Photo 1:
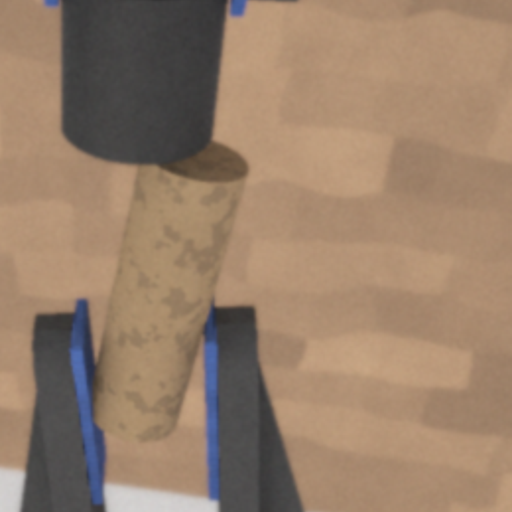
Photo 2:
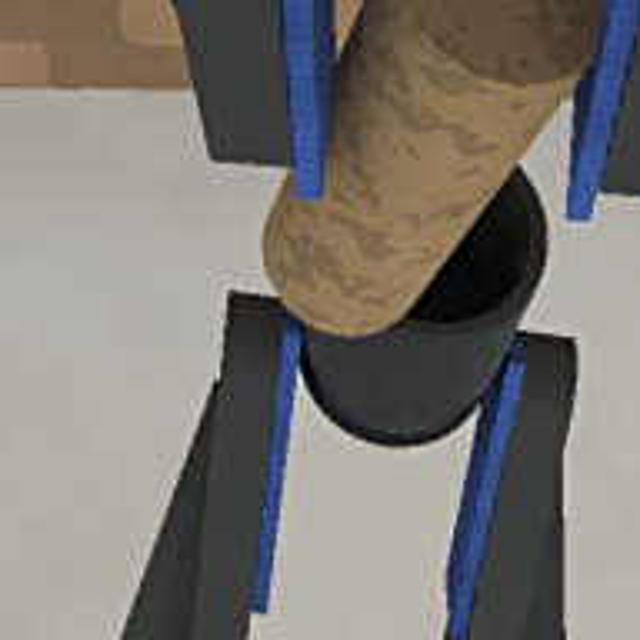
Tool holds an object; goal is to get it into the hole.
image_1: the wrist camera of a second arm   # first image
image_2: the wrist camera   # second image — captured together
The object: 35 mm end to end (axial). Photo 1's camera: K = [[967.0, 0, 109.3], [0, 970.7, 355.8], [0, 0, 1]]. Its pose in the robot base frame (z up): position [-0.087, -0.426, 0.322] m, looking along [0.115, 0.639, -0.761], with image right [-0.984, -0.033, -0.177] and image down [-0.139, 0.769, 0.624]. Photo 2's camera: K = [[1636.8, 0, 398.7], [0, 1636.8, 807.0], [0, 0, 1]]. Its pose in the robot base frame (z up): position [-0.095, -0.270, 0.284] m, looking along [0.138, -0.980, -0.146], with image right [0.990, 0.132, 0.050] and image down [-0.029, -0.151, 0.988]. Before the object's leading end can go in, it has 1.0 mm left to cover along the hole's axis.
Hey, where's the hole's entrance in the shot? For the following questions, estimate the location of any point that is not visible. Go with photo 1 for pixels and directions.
(136, 131)
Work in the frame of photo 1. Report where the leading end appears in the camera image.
(195, 157)
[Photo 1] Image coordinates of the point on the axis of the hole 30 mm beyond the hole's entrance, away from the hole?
(123, 350)
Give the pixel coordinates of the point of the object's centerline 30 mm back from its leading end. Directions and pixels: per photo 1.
(141, 379)
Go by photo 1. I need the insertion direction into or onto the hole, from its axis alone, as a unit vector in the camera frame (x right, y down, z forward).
[0.04, -0.78, -0.62]
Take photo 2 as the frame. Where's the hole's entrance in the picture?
(436, 229)
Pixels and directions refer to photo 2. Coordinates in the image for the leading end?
(344, 254)
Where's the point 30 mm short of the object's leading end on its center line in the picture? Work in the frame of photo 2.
(476, 27)
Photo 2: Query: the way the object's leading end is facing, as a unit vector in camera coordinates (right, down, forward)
[-0.26, 0.07, 0.96]
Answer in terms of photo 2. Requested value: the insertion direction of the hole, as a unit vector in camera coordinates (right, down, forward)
[-0.13, 0.13, 0.98]
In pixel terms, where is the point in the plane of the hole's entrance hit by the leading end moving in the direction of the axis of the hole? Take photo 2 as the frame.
(342, 260)
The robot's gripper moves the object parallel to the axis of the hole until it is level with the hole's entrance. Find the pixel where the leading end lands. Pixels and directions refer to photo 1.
(196, 148)
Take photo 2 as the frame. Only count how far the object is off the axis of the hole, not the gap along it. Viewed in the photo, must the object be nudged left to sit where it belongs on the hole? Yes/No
No
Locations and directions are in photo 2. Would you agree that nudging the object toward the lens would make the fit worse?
Yes
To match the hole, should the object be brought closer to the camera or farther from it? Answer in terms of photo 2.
Farther
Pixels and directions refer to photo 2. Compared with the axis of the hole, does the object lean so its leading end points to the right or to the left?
Left
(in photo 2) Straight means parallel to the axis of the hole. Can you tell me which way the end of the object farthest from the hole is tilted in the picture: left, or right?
Right
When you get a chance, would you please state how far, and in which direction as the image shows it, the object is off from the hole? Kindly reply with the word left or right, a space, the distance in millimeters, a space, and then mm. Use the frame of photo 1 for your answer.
right 7 mm
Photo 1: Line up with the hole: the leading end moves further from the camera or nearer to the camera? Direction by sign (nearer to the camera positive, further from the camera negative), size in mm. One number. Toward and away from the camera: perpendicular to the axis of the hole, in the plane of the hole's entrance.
-3
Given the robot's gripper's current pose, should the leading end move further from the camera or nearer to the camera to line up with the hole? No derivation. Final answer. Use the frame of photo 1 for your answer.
Further
